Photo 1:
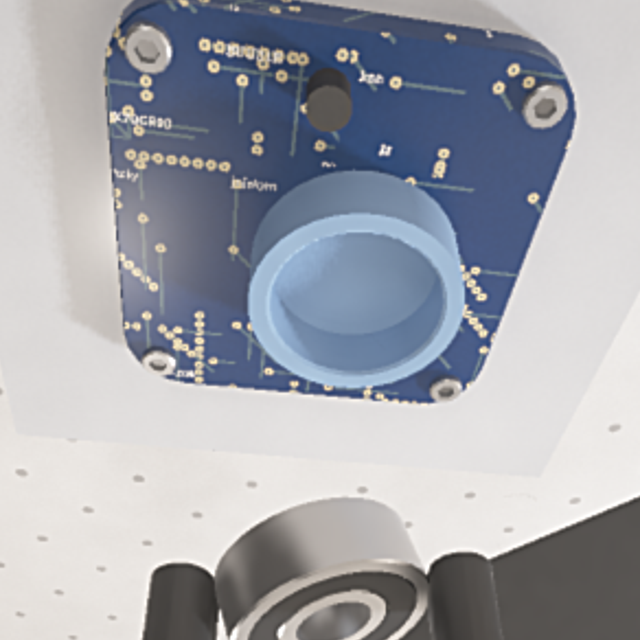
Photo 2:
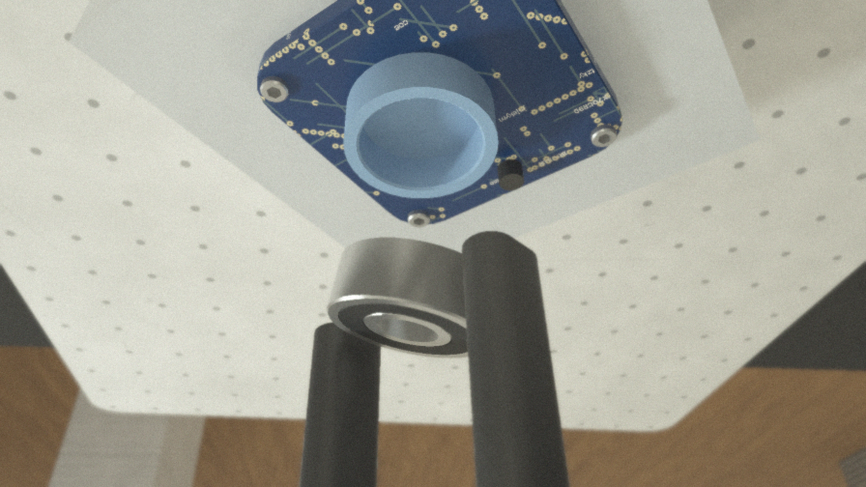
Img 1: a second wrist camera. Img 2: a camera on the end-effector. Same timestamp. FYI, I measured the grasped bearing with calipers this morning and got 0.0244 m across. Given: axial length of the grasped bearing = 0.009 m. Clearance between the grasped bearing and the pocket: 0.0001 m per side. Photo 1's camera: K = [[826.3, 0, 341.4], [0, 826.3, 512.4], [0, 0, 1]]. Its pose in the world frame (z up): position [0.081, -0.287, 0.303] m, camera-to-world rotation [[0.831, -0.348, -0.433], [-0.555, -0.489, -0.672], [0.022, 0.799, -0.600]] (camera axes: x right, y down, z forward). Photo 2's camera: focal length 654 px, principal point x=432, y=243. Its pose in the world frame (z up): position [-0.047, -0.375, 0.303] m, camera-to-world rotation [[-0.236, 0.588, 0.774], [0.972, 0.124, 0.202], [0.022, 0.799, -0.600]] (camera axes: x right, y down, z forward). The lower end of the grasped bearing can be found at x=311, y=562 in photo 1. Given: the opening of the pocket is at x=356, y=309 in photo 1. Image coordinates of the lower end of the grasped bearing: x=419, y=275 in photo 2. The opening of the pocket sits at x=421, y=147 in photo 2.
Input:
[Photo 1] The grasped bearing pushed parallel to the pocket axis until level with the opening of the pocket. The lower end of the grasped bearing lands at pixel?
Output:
x=311, y=352
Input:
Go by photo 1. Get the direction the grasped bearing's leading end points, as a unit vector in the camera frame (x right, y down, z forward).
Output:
[-0.31, -0.76, 0.57]
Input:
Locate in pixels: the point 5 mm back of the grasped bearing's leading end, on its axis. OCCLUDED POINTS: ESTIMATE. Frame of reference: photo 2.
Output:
x=412, y=305
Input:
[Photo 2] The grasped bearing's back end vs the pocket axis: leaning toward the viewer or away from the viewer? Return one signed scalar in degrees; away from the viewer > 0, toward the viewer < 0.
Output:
+11.2
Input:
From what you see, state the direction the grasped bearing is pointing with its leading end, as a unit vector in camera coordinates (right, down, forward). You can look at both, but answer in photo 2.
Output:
[0.19, -0.88, 0.43]
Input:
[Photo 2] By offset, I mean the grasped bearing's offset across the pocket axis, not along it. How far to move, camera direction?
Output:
10 mm away from the camera.
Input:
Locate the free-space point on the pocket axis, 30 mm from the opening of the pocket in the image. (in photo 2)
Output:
x=422, y=272
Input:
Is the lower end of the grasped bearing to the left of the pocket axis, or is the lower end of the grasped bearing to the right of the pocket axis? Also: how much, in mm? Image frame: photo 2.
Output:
Left, 1 mm
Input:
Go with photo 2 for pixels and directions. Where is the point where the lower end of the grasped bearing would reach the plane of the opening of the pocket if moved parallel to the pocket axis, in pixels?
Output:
x=417, y=108
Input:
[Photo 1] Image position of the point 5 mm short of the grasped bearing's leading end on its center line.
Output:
x=324, y=596
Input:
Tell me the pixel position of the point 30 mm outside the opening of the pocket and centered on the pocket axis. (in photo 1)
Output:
x=364, y=473
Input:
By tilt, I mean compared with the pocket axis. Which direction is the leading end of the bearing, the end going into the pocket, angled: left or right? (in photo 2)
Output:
right
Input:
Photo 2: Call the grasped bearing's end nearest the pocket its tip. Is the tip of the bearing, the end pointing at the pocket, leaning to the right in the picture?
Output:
Yes
